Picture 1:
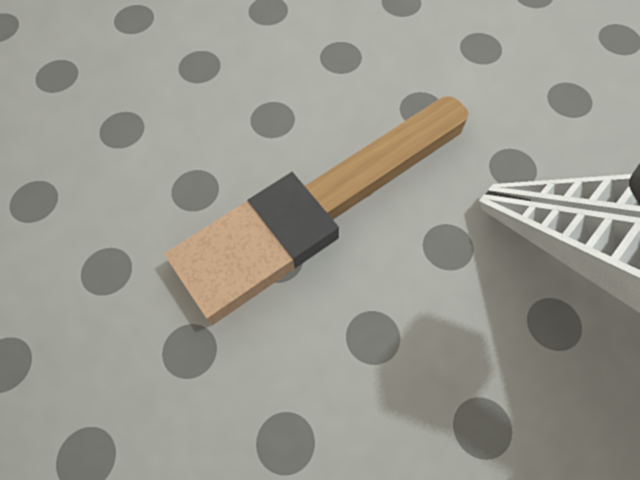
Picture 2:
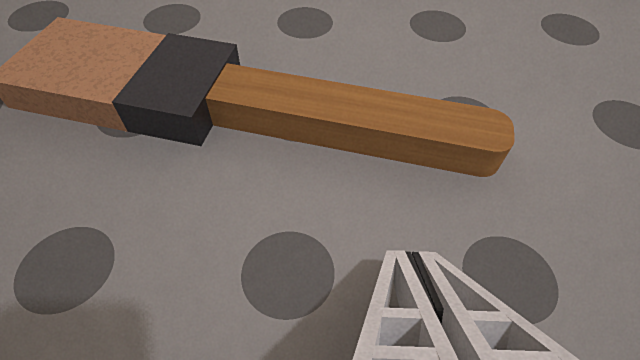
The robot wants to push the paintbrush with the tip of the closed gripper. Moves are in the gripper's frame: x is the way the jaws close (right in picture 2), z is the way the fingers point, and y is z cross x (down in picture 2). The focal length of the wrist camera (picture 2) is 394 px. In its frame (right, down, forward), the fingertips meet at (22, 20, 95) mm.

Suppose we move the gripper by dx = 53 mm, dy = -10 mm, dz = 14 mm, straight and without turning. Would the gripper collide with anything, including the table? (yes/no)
no
